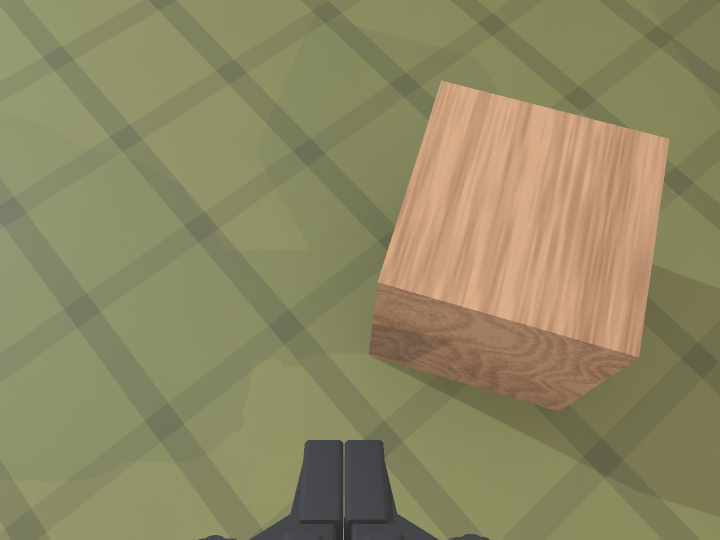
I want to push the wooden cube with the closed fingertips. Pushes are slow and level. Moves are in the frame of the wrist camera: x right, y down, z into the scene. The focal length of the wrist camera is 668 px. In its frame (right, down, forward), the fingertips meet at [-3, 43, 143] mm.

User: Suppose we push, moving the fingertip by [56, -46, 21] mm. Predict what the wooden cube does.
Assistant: It slides, and turns counterclockwise by about 25° (seen from above).

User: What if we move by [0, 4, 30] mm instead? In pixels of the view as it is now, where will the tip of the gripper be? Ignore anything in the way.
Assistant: [346, 452]

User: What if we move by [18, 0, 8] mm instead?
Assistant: [426, 461]
